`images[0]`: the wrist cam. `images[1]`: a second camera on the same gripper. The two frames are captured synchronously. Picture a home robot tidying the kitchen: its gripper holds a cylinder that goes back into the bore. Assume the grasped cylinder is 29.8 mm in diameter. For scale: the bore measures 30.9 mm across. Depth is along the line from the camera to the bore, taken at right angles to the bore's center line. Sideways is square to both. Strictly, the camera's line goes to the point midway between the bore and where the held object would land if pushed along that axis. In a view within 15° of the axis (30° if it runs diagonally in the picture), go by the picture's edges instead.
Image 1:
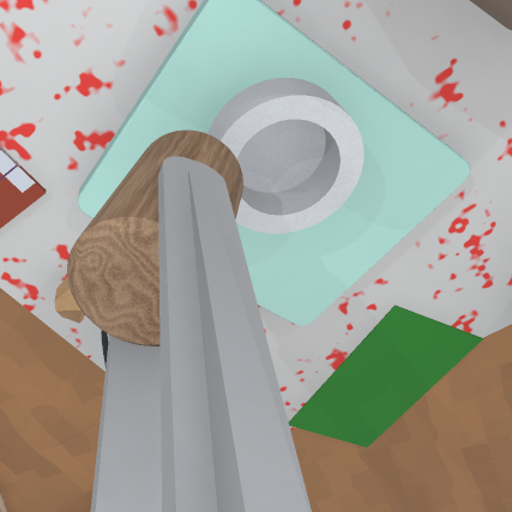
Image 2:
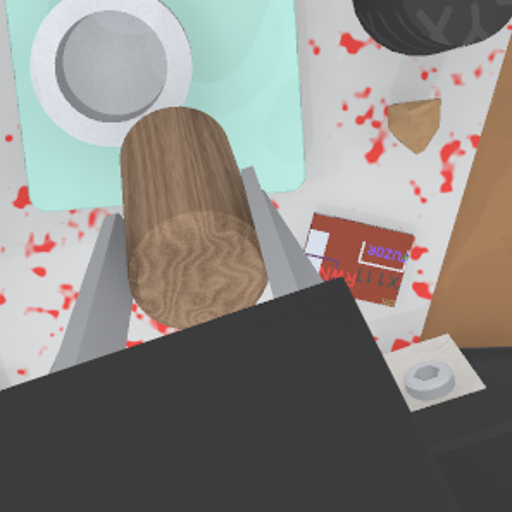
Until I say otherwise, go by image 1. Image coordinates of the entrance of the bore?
(287, 169)

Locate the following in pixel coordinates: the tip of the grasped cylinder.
(190, 179)

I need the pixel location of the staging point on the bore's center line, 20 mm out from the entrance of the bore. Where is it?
(305, 204)

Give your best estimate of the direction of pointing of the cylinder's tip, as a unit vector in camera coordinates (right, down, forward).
[0.24, -0.48, 0.84]

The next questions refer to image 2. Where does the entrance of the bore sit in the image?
(111, 67)

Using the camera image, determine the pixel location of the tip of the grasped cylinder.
(174, 154)

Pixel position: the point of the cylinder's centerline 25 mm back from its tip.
(184, 200)

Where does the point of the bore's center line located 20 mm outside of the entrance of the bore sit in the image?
(103, 74)

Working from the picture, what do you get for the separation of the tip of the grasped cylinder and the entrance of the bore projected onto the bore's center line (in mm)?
6.4

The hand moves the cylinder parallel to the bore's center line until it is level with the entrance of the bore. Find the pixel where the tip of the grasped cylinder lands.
(175, 149)

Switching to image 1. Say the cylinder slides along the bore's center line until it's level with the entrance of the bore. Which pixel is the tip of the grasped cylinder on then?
(188, 169)

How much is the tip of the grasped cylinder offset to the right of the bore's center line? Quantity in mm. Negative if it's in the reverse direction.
-26.4

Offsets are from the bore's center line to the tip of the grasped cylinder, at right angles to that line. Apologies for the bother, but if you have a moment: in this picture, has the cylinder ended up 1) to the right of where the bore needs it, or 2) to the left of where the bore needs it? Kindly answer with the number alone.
2

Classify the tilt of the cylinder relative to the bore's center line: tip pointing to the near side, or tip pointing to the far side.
far side

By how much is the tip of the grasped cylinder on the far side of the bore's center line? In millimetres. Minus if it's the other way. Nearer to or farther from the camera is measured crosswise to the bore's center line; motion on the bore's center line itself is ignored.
-11.5

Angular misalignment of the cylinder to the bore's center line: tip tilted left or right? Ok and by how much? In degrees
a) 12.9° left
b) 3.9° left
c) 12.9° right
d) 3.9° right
c

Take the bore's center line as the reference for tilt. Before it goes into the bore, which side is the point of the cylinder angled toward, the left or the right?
It's angled toward the right.
